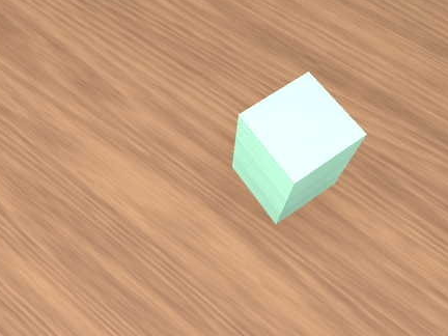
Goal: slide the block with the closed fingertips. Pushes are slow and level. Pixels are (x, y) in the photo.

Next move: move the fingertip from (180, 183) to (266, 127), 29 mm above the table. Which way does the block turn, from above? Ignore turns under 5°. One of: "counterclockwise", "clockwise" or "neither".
clockwise
